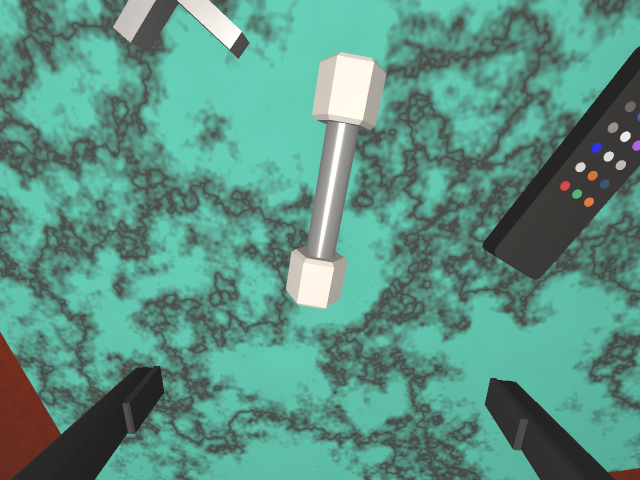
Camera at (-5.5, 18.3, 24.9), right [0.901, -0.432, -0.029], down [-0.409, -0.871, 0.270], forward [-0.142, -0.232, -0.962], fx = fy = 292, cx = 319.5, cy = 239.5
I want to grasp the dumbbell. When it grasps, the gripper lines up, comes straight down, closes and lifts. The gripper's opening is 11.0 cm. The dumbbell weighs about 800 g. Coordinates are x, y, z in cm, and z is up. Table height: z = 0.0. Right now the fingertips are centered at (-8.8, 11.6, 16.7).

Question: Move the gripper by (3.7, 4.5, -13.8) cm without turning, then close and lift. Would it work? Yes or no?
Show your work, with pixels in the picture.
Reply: Open fingertips: (271, 180) and (419, 184)
Their height above the table: 2.9 cm
Way in: clear.
The fingers overlap it by 0.4 cm from their tips.
They meet a corner or a slope.
That's too steep for friction to hold.
Answer: No

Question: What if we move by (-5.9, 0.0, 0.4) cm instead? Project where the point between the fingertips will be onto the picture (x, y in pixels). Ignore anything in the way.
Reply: (171, 449)

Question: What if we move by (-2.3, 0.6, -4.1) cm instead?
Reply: (276, 328)

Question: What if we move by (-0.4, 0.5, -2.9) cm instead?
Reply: (311, 329)

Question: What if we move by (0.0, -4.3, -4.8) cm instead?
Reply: (359, 378)

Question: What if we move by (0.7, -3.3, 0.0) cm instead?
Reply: (380, 447)

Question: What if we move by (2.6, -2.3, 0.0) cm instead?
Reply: (418, 410)

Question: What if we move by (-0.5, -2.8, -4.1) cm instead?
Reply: (339, 370)

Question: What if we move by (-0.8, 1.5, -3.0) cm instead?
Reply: (293, 313)
